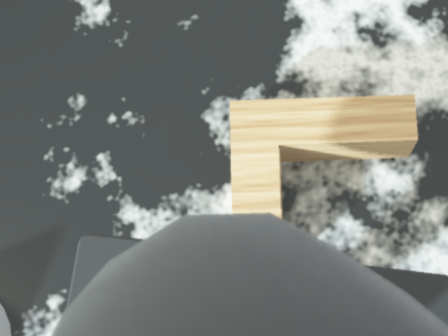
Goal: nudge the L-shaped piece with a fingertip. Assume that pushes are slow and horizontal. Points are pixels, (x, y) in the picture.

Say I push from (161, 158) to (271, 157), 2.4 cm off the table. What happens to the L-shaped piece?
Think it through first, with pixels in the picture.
In the picture, it goes mostly right.
The center of mass is at (298, 159).
The push's line passes through the center of mass.
Pushing right, through the center of mass, slides it with almost no turn.
Answer: It slides along with almost no turn.
